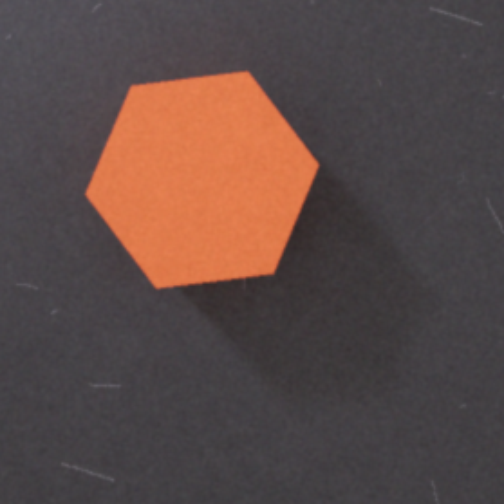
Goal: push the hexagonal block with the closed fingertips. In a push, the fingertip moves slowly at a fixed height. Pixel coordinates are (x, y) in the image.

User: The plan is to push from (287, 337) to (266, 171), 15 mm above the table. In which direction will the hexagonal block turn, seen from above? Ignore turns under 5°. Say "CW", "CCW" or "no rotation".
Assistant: CCW
